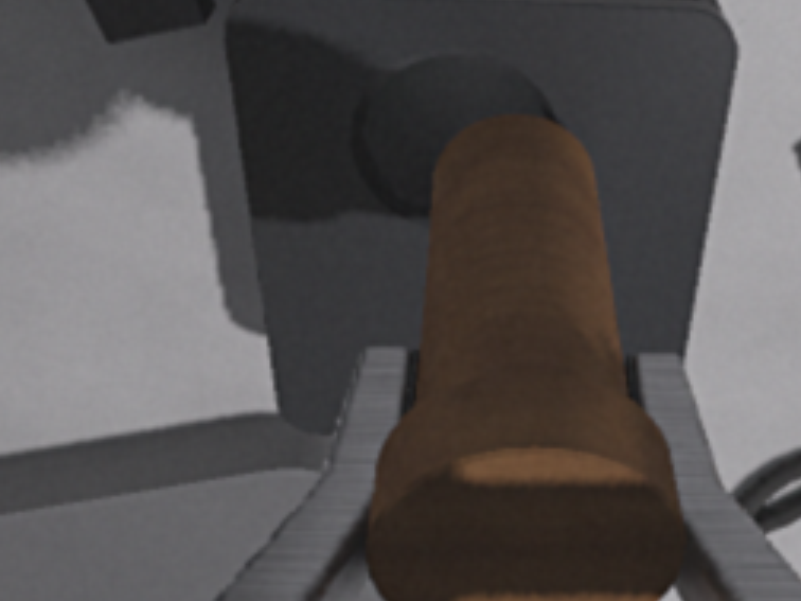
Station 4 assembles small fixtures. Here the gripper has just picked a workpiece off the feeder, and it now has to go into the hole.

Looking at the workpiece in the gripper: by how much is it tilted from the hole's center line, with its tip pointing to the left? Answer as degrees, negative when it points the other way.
1
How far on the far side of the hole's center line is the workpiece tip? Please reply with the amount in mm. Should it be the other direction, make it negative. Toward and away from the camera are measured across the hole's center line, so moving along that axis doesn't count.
3.5
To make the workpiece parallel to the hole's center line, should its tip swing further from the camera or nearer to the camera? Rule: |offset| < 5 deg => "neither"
neither
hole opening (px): (456, 146)
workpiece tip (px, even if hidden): (514, 179)
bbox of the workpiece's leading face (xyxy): [447, 119, 581, 234]
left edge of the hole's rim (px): (363, 140)
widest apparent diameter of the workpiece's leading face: 135 px
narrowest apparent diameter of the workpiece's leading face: 114 px
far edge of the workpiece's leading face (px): (510, 234)
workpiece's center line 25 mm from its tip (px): (517, 269)
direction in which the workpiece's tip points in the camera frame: [-0.05, -0.60, 0.80]
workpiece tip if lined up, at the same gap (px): (455, 157)
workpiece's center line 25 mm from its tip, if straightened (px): (513, 267)
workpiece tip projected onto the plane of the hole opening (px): (514, 167)
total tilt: 1 deg
